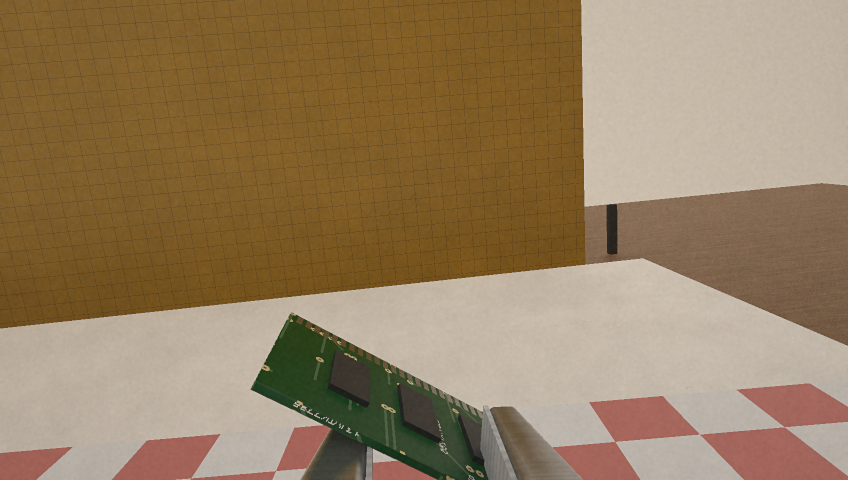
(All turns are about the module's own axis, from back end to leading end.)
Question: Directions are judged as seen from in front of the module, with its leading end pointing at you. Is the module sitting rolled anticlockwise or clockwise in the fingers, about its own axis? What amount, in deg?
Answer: 29° anticlockwise
